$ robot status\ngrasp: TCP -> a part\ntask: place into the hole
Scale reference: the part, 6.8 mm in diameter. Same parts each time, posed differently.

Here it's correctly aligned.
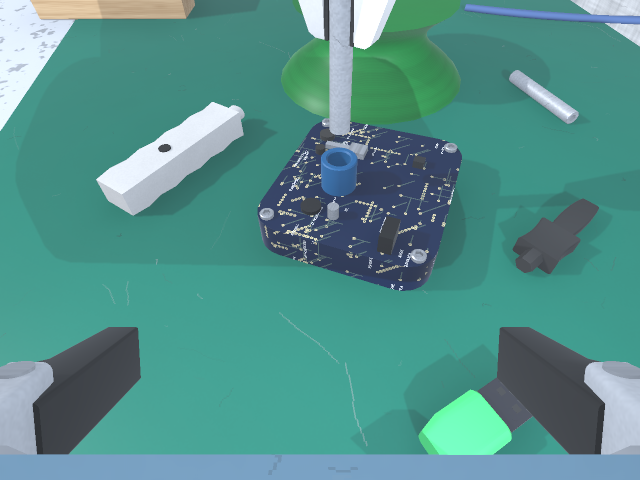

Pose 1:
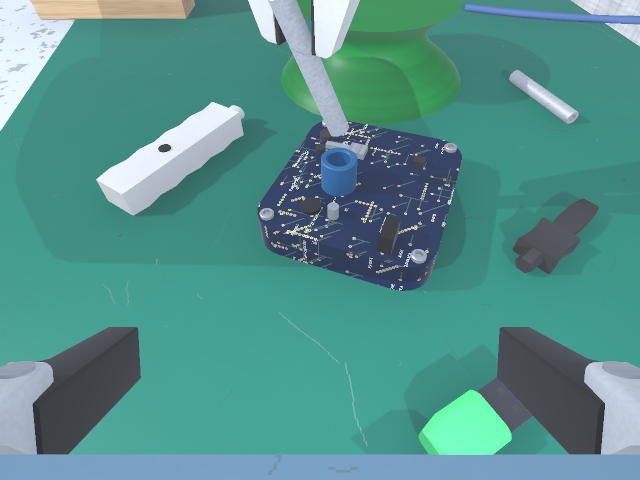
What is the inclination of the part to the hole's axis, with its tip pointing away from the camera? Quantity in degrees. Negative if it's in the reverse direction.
1

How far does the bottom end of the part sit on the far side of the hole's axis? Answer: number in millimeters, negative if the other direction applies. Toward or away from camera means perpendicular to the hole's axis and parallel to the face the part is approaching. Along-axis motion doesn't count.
0

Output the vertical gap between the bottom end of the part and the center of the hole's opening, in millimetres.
12 mm

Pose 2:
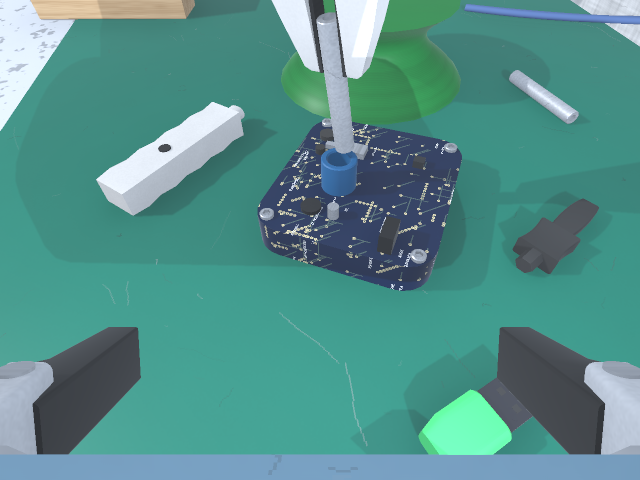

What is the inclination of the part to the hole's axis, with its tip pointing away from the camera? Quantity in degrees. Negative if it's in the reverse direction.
3

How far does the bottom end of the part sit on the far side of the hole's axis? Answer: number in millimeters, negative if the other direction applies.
3

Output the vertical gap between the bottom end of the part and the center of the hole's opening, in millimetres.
2 mm
